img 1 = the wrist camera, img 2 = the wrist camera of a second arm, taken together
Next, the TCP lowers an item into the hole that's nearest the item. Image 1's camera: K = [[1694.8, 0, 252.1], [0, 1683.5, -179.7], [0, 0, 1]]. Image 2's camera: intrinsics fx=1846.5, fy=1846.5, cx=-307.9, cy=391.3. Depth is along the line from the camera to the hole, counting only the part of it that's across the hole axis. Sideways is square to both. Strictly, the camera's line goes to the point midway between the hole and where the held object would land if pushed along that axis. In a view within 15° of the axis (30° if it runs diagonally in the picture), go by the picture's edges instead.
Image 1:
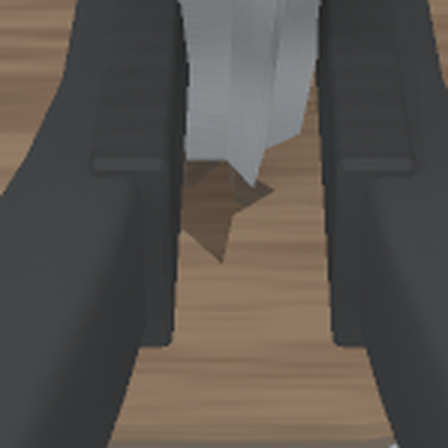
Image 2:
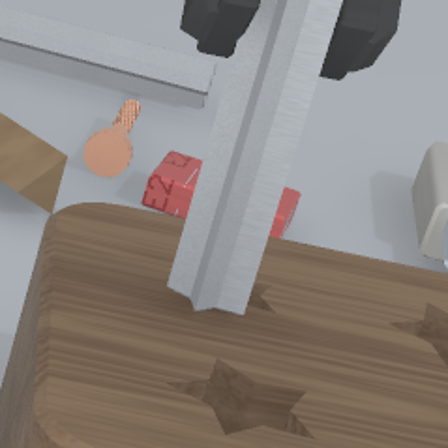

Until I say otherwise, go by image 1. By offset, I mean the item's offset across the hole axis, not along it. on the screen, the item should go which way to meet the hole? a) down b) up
a

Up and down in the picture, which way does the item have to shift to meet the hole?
Down

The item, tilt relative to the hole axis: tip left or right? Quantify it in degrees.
left, 1 degree

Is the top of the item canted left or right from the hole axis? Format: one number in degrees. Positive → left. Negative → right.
-1
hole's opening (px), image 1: (199, 190)
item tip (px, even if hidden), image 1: (238, 129)
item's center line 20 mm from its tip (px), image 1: (242, 76)
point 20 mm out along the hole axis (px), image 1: (192, 145)
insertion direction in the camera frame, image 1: [0.00, 0.40, 0.92]
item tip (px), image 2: (208, 298)
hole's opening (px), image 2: (231, 290)
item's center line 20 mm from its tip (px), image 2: (247, 171)
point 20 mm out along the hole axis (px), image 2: (273, 165)
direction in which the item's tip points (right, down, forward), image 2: [-0.11, 0.84, 0.53]
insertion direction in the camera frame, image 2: [-0.14, 0.84, 0.53]
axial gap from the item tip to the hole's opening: 0.8 mm
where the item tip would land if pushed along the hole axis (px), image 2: (207, 303)
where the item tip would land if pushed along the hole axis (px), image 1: (238, 131)

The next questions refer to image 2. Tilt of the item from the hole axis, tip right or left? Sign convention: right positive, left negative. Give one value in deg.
1
